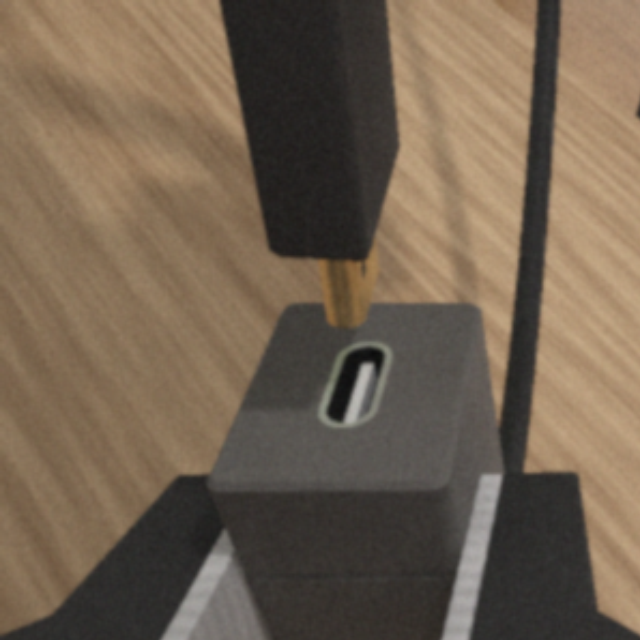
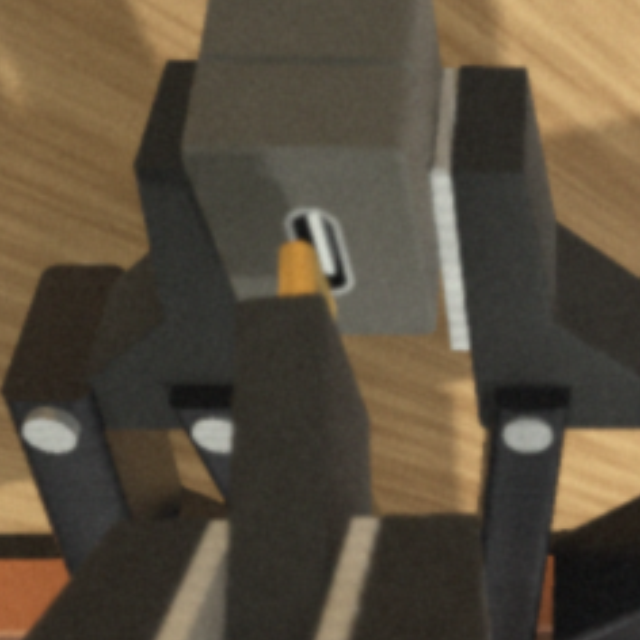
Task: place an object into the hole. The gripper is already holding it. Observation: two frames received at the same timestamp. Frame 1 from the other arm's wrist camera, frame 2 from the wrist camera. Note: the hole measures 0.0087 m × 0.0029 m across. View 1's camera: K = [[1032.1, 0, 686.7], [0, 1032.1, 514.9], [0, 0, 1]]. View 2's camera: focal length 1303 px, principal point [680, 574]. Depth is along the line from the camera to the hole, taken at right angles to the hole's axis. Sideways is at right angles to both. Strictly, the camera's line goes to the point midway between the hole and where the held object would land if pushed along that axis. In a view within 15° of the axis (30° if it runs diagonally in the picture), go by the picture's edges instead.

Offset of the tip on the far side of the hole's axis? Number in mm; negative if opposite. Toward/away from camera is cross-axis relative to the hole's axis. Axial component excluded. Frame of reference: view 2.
-3.2
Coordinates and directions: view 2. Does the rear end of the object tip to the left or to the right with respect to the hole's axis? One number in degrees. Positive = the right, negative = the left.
5
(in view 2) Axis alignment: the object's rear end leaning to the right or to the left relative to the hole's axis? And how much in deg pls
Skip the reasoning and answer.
right, 5°
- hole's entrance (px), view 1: [356, 383]
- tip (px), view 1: [354, 296]
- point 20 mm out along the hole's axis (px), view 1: [283, 95]
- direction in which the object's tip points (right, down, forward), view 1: [-0.10, 0.71, 0.70]
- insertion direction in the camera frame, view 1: [-0.02, 0.71, 0.70]
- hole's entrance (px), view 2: [320, 253]
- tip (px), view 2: [308, 277]
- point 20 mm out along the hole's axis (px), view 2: [295, 486]
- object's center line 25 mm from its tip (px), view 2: [306, 597]
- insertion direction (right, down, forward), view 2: [-0.04, -0.90, 0.44]
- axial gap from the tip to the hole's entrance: 4.9 mm
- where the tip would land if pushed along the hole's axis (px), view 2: [314, 223]
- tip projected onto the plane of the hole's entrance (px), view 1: [368, 355]
